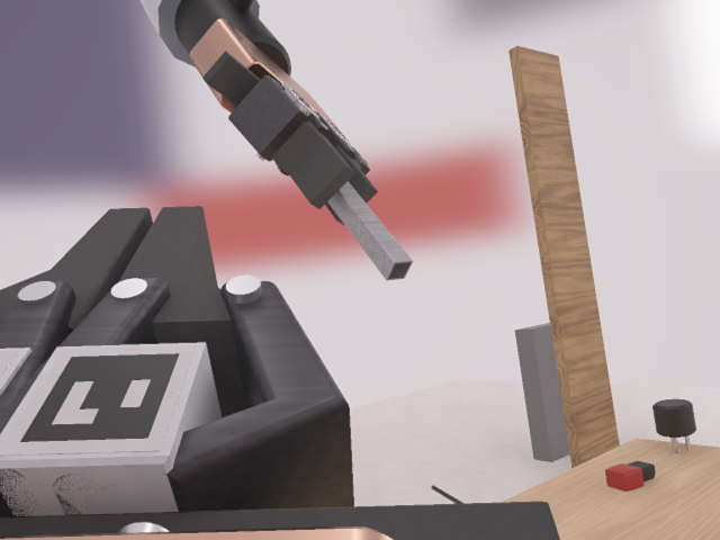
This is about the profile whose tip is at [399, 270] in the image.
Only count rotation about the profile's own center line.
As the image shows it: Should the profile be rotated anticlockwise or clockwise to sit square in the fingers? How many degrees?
30 deg clockwise
